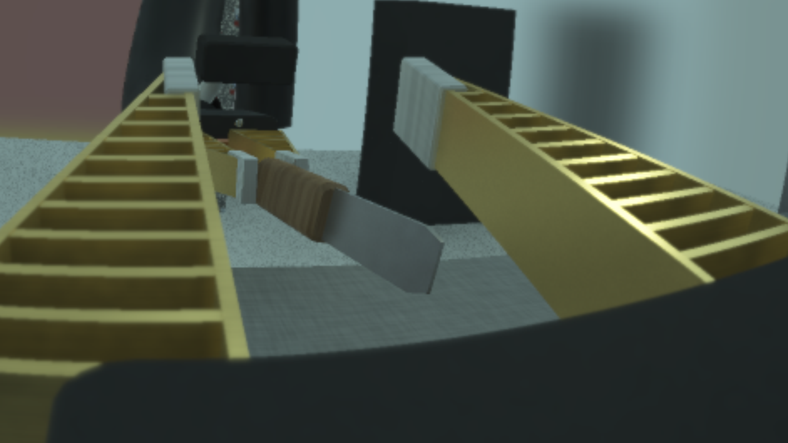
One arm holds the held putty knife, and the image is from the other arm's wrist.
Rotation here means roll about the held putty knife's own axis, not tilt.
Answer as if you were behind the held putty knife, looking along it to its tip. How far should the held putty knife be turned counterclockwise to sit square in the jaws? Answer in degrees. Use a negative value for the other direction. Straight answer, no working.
-11
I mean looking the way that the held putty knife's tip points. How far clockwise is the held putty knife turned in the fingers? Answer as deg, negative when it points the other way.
-11
